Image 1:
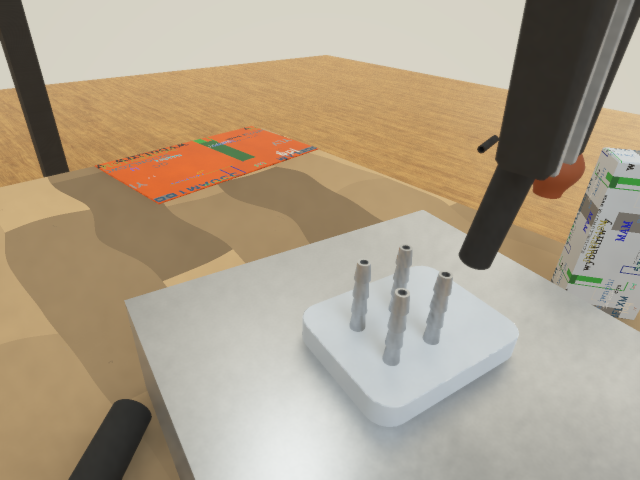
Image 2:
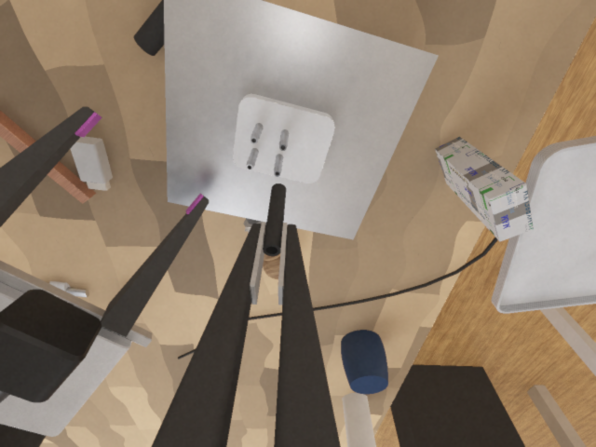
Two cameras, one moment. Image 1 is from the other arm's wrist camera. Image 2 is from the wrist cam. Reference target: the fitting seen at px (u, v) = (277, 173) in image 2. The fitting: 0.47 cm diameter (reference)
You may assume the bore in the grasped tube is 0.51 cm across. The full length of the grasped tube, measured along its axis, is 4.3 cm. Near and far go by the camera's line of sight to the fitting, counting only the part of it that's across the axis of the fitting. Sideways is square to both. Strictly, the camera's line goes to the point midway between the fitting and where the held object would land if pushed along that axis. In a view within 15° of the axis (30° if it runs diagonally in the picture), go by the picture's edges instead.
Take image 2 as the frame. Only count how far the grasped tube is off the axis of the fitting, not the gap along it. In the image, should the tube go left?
Yes

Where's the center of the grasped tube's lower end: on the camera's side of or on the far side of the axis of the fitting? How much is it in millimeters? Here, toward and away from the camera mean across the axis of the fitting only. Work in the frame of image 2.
5.4 mm to the far side

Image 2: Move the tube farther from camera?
No

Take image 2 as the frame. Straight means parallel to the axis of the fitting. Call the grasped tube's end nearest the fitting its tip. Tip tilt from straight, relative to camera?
9.0° toward the camera.

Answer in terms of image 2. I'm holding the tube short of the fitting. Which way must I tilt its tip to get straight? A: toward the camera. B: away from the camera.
B
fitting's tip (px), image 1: (445, 274)
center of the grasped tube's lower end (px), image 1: (474, 259)
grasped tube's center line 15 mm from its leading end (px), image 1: (498, 209)
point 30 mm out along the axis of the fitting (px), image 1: (471, 164)
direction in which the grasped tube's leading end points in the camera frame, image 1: [-0.14, 0.78, 0.61]
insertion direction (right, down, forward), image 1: [-0.04, 0.86, 0.52]
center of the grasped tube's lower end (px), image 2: (278, 189)
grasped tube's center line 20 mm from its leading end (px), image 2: (276, 214)
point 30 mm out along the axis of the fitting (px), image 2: (272, 202)
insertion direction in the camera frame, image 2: [0.00, -0.58, 0.82]
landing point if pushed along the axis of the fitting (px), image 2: (279, 183)
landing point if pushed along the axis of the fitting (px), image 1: (468, 282)

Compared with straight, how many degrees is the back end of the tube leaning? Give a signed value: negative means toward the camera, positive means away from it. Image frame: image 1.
-4.0°

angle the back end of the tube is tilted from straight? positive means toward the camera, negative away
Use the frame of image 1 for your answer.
+4.0°
